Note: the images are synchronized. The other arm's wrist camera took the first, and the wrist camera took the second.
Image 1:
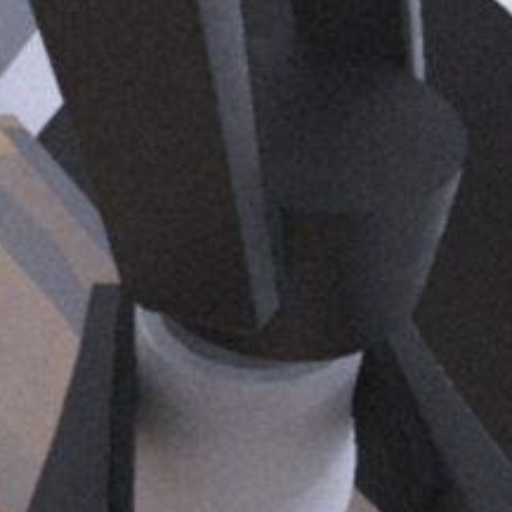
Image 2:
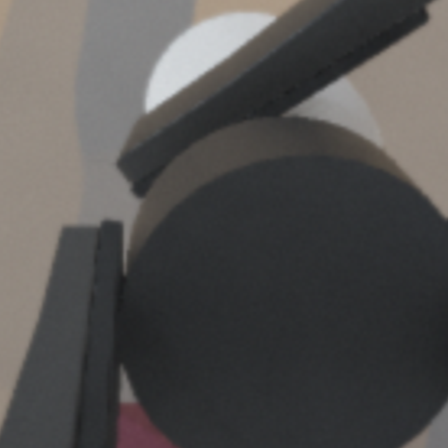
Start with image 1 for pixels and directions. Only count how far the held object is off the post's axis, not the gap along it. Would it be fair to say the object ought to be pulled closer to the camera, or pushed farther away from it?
pulled
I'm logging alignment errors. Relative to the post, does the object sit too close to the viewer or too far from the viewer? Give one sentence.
It sits too far from the viewer.
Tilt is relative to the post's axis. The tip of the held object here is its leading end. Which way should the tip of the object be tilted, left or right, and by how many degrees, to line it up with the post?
Right, 3.3 degrees
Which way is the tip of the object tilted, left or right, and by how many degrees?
Left, 3.3 degrees
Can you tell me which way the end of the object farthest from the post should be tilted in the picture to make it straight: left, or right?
Left
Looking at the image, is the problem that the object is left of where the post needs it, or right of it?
It's right of it.
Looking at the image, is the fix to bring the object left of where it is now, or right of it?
The fix is to bring it left.
